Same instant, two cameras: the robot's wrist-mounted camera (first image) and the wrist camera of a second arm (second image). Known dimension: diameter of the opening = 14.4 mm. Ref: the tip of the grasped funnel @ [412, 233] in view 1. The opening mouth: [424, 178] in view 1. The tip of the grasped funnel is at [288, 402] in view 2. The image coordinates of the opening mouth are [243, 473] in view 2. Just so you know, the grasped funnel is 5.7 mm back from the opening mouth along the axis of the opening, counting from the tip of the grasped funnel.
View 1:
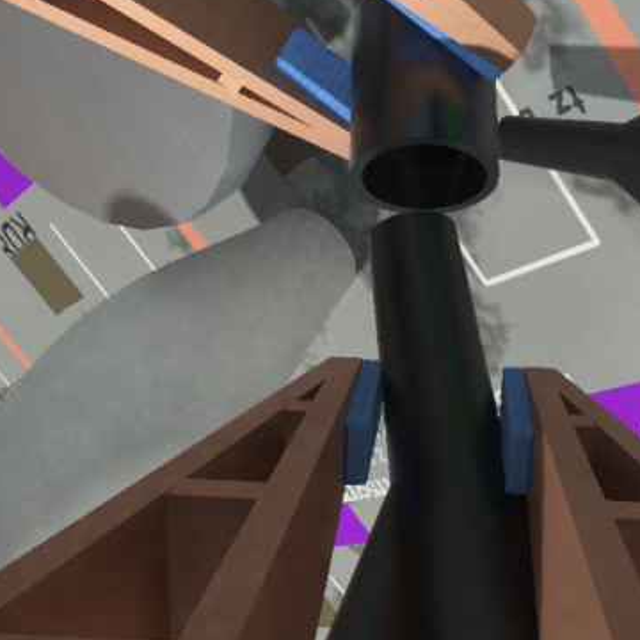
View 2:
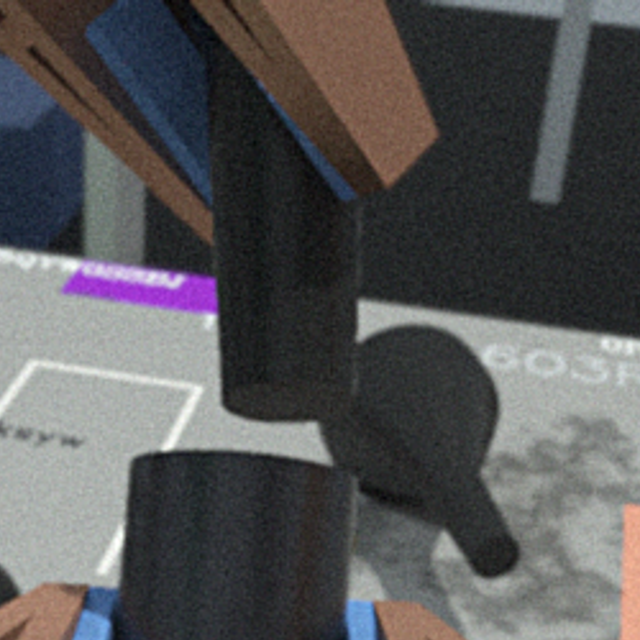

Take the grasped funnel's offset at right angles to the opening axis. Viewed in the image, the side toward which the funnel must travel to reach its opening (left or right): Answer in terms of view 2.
Left
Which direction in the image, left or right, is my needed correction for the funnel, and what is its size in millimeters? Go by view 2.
Left, 3 mm
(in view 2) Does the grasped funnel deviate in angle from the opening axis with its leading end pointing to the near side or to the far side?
Near side
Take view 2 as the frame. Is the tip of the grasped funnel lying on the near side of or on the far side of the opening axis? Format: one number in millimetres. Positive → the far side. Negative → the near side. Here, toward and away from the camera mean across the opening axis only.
0
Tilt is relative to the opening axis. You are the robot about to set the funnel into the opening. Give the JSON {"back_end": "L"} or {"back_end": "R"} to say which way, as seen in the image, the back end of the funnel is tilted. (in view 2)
{"back_end": "L"}
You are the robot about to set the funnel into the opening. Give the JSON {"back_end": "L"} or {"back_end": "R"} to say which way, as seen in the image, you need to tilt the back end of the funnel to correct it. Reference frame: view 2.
{"back_end": "R"}
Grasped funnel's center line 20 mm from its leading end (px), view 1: [437, 394]
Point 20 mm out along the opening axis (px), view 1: [425, 340]
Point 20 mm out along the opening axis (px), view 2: [264, 216]
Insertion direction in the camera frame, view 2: [-0.08, 0.99, -0.10]
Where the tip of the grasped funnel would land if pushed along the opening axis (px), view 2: [282, 477]
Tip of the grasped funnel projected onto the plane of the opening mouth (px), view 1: [411, 190]
